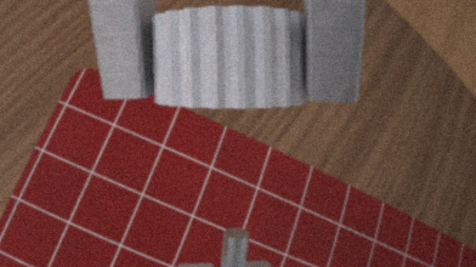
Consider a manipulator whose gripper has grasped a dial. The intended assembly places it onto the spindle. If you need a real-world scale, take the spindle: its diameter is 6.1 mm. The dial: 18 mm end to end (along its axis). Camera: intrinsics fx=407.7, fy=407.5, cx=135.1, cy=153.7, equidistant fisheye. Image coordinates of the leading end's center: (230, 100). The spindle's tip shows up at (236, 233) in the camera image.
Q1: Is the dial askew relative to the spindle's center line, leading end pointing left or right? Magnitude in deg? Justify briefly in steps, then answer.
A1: Leading end at (230, 100)
10 mm back along its center line: (229, 52)
If it were straight, that would be at (231, 52)
The difference has a component of 2.1 px left
At about 4.84 px/mm, that's 2.1 / 4.84 = 0.4 mm
Its rear end leans asin(0.4 / 10) = 2° that way, so its leading end points right
=> right, 2 deg
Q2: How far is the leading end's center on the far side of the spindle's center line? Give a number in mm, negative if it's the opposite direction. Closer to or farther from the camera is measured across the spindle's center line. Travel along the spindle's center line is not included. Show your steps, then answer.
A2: Leading end at (230, 100), spindle at (236, 233)
Gap along the axis ≈ 31.2 mm
Pushed straight on, it lands at (222, 239)
Its miss has a component of 7.1 px toward the camera
Scale that way ≈ 1.8 px/mm
Offset = 7.1 / 1.8 = 3.9 mm
=> -3.9
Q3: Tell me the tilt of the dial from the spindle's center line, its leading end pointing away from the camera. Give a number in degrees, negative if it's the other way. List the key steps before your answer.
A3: If it were straight, the dial would be seen about 84° from end-on
It's seen about 85° from end-on
Its rear end leans 85 - 84 = 1° away from the camera, so its leading end points toward the camera
=> -1
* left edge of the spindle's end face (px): (223, 232)
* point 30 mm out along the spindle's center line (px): (245, 105)
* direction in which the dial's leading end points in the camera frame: [0.04, 0.98, 0.21]
